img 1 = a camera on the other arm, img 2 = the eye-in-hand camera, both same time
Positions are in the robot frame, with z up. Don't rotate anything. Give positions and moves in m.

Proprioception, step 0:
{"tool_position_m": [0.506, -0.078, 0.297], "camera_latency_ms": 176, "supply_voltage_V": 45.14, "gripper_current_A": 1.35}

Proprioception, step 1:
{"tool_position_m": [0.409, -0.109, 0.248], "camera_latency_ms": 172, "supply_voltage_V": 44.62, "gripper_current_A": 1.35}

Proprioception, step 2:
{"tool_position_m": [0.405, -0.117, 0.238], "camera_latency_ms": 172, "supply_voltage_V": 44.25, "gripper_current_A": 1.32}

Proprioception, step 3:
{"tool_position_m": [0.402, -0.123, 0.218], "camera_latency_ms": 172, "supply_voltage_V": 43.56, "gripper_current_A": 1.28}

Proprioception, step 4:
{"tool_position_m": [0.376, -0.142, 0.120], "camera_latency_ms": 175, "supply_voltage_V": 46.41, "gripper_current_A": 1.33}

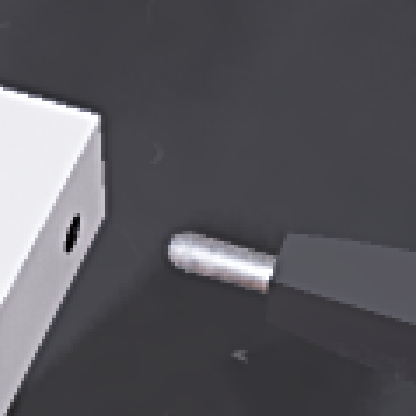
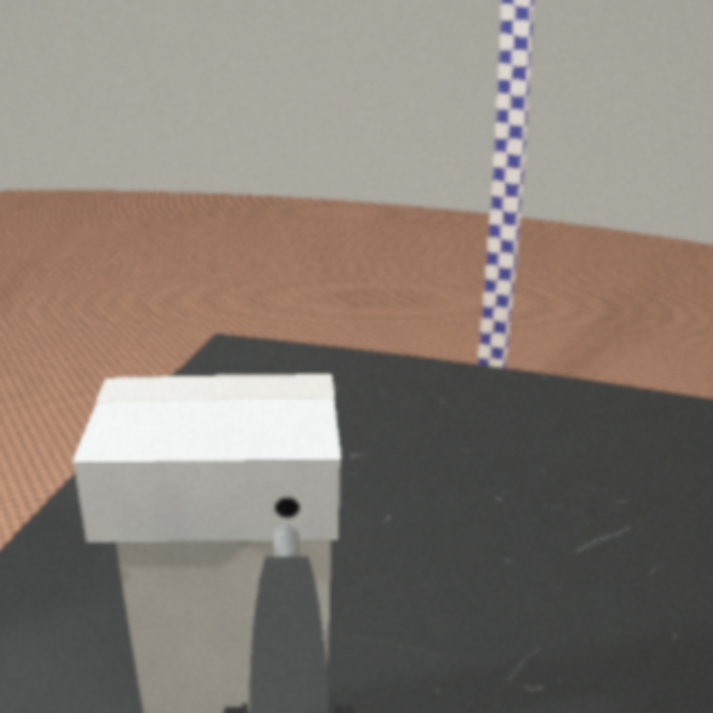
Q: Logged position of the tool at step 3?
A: [0.402, -0.123, 0.218]

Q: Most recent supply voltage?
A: 46.41 V

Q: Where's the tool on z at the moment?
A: 0.120 m
